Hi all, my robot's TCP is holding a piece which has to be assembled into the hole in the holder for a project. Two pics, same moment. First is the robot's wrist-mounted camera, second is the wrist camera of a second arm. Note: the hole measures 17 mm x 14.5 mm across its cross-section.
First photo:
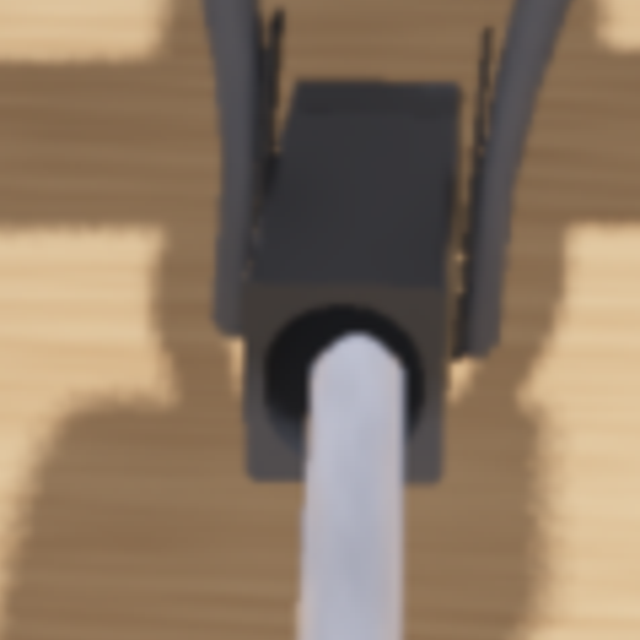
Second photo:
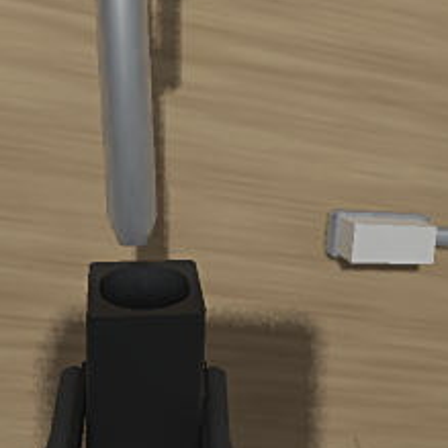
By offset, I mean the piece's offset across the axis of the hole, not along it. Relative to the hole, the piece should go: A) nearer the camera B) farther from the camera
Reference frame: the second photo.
B
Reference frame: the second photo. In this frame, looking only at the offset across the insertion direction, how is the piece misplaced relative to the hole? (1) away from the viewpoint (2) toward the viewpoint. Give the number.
2
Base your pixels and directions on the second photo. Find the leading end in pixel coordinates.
(133, 240)
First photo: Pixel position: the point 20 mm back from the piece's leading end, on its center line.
(353, 512)
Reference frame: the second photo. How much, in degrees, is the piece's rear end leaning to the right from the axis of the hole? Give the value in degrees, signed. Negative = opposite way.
-4
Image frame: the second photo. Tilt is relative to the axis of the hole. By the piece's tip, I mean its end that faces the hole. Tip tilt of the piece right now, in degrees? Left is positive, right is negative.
-4°
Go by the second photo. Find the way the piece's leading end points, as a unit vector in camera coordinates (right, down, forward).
[0.02, 0.98, 0.20]
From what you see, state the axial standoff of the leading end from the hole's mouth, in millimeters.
11.8
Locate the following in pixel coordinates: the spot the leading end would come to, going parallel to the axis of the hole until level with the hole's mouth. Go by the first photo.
(367, 297)
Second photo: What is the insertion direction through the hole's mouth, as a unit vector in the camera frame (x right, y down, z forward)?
[-0.05, 0.97, 0.24]
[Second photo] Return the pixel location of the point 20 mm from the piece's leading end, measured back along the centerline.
(126, 109)
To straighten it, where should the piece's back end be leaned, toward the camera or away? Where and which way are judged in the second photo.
It should be leaned toward the camera.
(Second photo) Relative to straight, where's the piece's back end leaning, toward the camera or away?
It's leaning away from the camera.
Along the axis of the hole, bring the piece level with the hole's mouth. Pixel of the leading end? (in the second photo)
(132, 312)
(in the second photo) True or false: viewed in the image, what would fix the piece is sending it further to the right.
True
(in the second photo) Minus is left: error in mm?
-1.8 mm
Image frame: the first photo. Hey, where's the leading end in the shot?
(357, 366)
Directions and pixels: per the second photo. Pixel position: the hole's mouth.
(144, 286)
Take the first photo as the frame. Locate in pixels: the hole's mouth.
(343, 386)
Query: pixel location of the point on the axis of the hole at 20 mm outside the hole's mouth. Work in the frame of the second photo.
(146, 169)
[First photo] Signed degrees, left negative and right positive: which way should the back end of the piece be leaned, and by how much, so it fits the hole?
-4°
